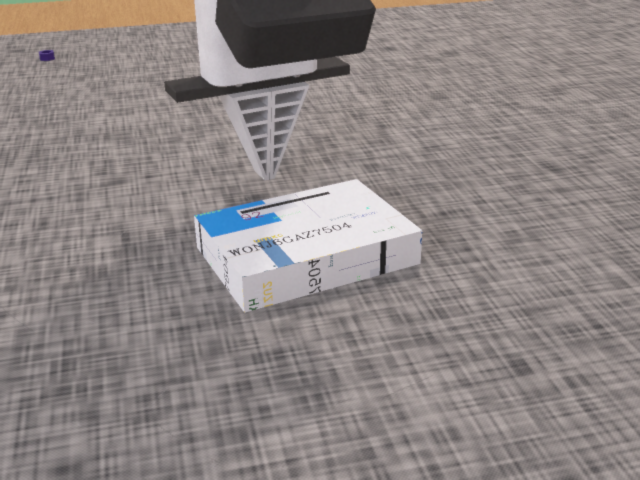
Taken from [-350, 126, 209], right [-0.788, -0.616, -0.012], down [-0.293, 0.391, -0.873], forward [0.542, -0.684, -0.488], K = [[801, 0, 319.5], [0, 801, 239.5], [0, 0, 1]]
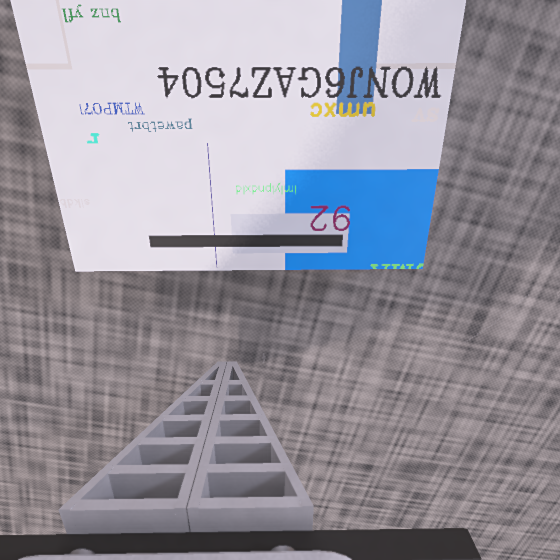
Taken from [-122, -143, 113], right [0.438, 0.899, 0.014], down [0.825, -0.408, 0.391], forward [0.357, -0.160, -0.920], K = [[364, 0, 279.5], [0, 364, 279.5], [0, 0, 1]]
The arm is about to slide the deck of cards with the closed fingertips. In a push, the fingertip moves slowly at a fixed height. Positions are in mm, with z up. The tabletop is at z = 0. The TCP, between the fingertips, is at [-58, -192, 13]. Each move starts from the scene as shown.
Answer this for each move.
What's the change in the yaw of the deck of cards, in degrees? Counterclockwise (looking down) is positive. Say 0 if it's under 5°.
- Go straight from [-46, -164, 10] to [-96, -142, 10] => 12
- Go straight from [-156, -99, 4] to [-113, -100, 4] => -26
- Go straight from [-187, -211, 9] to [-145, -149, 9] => -14
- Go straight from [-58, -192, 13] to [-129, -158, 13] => -13
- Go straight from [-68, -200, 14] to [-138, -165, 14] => -35
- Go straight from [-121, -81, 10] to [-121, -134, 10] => 0
